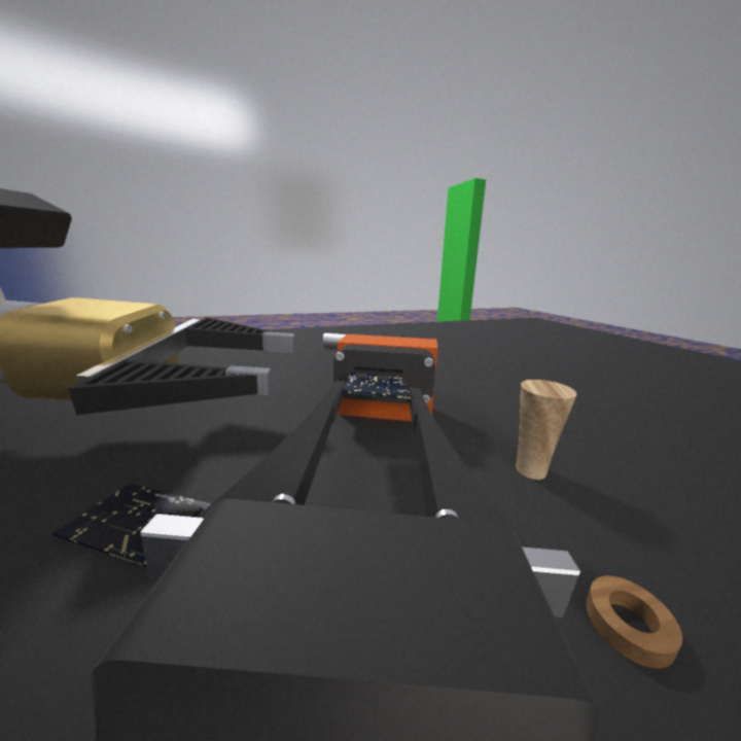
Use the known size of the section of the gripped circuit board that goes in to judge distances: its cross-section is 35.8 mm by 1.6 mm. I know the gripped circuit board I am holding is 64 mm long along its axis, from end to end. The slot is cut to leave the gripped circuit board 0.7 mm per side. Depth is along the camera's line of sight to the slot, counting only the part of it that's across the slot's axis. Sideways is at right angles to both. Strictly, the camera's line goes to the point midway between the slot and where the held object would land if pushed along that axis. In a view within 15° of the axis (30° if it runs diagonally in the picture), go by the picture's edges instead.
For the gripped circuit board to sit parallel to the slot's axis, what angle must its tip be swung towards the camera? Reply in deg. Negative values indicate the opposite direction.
14
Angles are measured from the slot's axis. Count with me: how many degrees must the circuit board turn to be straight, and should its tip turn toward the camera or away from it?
14 degrees, toward the camera.
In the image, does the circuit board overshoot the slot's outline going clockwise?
Yes.
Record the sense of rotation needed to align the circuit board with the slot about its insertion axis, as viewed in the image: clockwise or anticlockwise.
anticlockwise
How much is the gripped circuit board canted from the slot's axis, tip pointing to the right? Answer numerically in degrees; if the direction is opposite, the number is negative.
-4
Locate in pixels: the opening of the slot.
[378, 370]
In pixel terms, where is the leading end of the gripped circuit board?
[376, 375]
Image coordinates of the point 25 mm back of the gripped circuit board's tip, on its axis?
[376, 381]
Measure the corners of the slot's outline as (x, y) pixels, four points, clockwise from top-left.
[354, 366], [403, 370], [403, 373], [354, 370]
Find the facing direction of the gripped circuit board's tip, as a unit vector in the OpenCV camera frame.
[-0.03, -0.12, 0.99]
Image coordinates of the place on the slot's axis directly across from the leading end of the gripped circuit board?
[376, 375]
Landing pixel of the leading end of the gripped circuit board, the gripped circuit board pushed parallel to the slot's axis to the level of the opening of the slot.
[378, 370]
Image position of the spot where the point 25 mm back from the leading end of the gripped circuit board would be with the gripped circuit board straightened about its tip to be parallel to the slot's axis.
[370, 388]
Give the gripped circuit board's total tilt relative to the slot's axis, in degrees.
14 degrees
